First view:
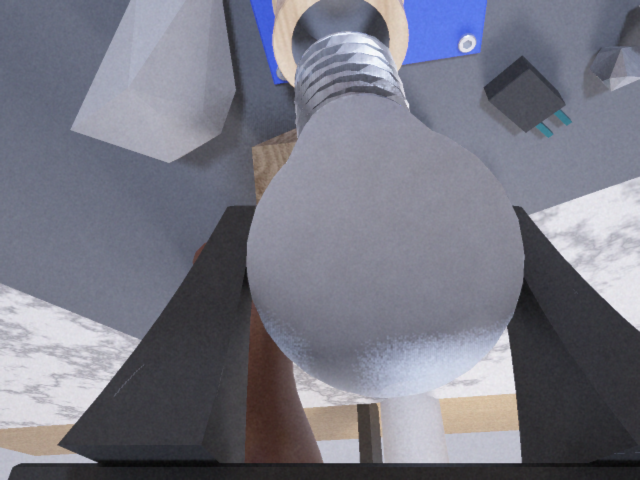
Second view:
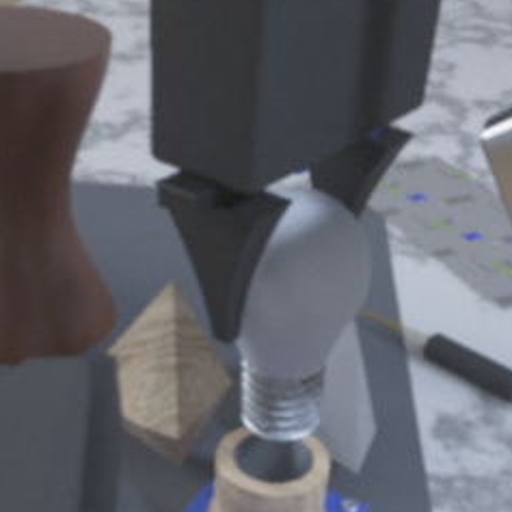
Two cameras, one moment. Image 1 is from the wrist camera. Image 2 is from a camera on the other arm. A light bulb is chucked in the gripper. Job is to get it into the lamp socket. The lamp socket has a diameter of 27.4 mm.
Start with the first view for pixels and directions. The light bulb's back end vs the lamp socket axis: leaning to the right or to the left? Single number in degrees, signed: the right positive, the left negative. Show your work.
Leading end at [344, 78]
50 mm back along its center line: [375, 236]
If it were straight, that would be at [353, 237]
The difference has a component of 21.8 px to the right
At about 5.53 px/mm, that's 21.8 / 5.53 = 3.9 mm
Its back end leans asin(3.9 / 50) = 4° that way, so its leading end points to the left
Answer: 4
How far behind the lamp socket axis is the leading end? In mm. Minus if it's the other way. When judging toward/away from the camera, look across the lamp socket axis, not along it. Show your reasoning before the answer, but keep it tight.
The first view: leading end at [344, 78], lamp socket at [340, 46]
The second view: leading end at [281, 416], lamp socket at [273, 456]
Let g be the gap along the axis, d the offset away from the first view's camera, and s the offset to the right in the first view
s ≈ 0.5 mm
In the first view it looks 7.4 mm out along the axis: 0.49 g + 0.87 d = 7.4
In the second view it looks 13.2 mm out along the axis: 0.77 g + 0.28 d - 0.57 s = 13.2
Solving: g = 18.1 mm, d = -1.7 mm
Answer: -1.7
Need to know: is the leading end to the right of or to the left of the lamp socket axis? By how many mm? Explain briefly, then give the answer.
Leading end at [344, 78], lamp socket at [340, 46]
Gap along the axis ≈ 18.0 mm
Pushed straight in, it lands at [341, 41]
Its miss has a component of 1.9 px to the right
Scale that way ≈ 3.61 px/mm
Offset = 1.9 / 3.61 = 0.5 mm
Answer: right, 0.5 mm
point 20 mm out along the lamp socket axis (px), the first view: [342, 89]
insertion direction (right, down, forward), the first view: [0.00, -0.80, 0.60]
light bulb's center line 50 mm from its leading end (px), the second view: [288, 284]
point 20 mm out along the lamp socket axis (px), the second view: [278, 409]
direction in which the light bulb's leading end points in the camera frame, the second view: [0.00, 0.74, 0.67]
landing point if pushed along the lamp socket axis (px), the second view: [276, 459]
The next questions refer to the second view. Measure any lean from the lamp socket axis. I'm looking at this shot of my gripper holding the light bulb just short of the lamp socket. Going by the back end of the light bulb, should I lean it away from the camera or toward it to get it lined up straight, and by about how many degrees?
Away from the camera, 4°
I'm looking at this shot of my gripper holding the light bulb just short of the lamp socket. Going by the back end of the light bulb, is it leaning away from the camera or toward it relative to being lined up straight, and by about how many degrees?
Toward the camera, 4°
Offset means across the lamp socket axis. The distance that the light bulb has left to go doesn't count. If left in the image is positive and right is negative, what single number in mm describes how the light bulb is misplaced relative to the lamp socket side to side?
-1.2 mm
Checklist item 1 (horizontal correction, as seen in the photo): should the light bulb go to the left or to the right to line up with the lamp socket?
Left
